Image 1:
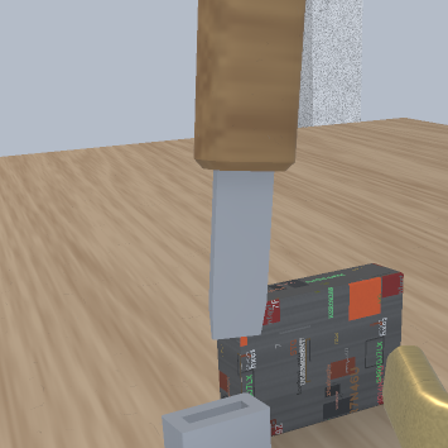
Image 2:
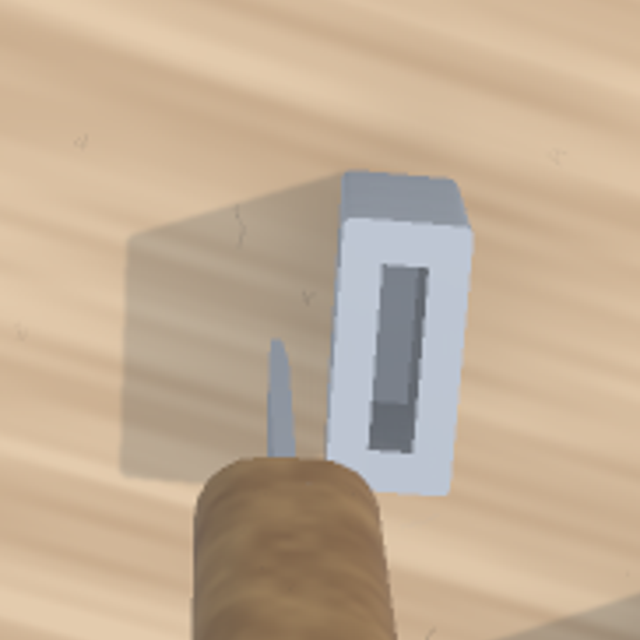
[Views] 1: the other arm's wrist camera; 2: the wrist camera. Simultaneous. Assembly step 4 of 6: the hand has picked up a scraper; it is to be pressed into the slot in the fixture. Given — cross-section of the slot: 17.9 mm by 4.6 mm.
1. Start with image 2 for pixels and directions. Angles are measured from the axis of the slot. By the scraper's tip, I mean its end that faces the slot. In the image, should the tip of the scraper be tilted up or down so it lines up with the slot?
down
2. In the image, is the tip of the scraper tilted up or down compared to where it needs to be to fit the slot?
up
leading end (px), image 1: (236, 336)
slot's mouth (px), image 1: (215, 411)
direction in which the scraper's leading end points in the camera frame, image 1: [-0.04, 0.94, 0.33]
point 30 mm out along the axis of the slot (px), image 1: (209, 301)
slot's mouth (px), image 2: (397, 360)
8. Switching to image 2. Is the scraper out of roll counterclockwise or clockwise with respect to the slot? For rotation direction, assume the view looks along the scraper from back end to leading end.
counterclockwise
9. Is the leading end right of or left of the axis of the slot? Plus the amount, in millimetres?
left, 11.7 mm
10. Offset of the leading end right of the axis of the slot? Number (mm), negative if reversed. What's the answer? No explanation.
-11.7
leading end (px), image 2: (275, 412)
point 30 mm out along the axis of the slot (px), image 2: (405, 429)
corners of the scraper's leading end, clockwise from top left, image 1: (211, 339), (258, 334), (260, 334), (213, 339)
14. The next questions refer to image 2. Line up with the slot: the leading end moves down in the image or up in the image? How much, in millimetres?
down, 0.2 mm
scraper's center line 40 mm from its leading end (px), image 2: (285, 596)
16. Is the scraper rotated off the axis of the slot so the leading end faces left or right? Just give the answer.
left
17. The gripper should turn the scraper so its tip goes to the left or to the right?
So the tip goes to the right.
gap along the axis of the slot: 23.9 mm
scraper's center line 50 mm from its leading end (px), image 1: (246, 114)
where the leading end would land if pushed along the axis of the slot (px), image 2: (280, 359)
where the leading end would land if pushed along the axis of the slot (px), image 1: (240, 427)
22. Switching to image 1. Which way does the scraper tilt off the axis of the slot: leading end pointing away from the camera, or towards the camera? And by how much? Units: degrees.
towards, 6°
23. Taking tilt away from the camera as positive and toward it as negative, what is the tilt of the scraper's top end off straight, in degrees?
+6°
